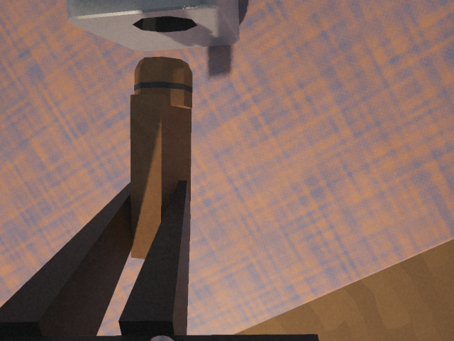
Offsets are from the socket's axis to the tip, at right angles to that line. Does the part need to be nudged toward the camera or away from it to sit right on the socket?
Away from it
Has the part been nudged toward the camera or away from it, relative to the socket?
Toward it
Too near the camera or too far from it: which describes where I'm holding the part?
Too near the camera.
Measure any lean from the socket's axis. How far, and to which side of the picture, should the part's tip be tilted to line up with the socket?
4° to the left
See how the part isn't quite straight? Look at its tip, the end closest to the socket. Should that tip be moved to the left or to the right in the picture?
Left
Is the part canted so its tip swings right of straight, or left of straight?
Right
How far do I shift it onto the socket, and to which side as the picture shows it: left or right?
1.7 mm to the right
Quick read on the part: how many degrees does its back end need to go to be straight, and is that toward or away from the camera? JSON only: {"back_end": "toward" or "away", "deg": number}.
{"back_end": "away", "deg": 4}
